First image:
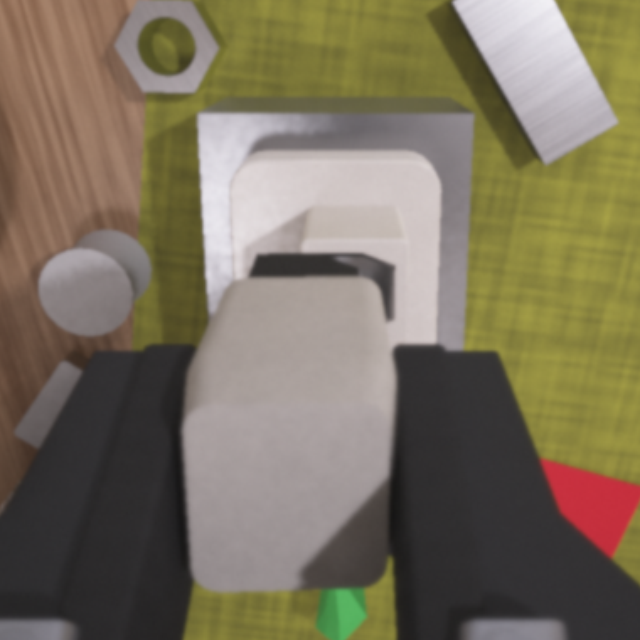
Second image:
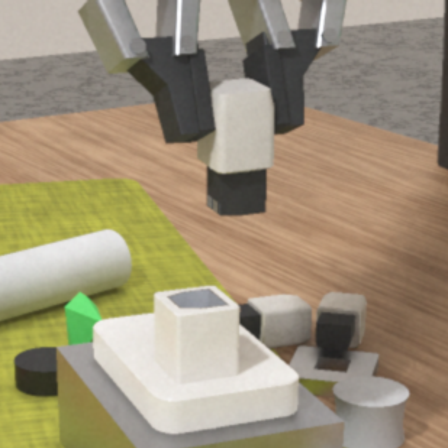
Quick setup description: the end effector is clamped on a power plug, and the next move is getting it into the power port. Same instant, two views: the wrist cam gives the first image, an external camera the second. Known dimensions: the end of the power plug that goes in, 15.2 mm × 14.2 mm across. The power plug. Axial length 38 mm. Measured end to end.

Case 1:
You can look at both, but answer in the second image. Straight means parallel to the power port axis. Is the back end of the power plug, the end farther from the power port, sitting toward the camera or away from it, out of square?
Toward the camera
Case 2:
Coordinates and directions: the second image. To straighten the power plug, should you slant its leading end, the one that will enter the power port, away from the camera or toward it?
toward
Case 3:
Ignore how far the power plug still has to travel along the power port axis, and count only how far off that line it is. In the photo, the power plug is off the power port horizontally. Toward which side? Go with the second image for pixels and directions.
The right side
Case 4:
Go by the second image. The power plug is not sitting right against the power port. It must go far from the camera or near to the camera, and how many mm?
Far from the camera, by 10 mm.
